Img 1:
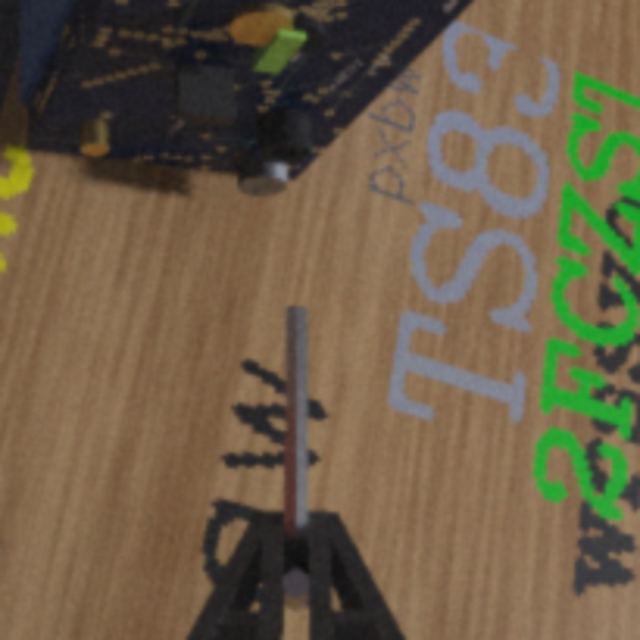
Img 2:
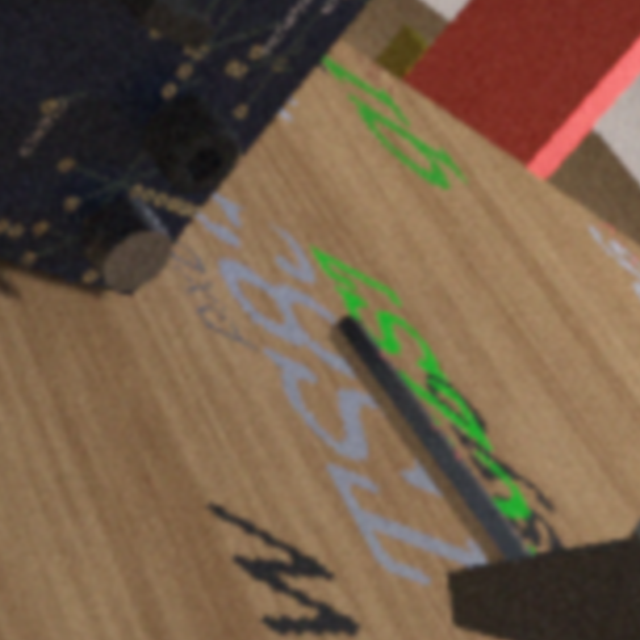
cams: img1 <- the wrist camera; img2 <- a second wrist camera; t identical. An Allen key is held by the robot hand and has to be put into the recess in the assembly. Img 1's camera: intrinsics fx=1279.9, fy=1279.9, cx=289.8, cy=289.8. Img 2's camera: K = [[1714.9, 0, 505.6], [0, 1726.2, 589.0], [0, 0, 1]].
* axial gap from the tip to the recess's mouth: 23.0 mm
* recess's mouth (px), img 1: (284, 154)
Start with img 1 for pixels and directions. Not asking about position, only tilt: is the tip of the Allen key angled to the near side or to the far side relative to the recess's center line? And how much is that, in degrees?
2° to the far side
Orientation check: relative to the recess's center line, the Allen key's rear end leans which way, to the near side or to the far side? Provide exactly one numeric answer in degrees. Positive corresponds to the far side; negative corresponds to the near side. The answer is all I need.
-2
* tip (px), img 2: (342, 327)
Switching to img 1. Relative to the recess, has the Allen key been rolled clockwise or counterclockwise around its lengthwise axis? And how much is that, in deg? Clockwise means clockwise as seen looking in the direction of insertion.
Hard to tell from this view: somewhere between 6° counterclockwise and 38° counterclockwise. I'd look again from closer, or from another side.
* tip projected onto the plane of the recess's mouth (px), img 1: (287, 151)
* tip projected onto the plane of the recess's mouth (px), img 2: (212, 157)
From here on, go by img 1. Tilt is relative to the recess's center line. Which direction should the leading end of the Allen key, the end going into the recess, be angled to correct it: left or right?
left
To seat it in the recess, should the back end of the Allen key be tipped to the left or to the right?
right
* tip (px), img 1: (296, 308)
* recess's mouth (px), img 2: (206, 164)
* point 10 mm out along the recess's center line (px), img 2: (260, 235)
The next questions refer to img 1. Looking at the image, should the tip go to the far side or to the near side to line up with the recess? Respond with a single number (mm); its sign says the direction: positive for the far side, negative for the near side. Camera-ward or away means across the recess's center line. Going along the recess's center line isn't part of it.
0.8
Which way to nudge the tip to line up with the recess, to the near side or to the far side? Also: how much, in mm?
0.8 mm to the far side
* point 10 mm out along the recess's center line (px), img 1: (288, 220)
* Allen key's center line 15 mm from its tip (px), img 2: (429, 445)
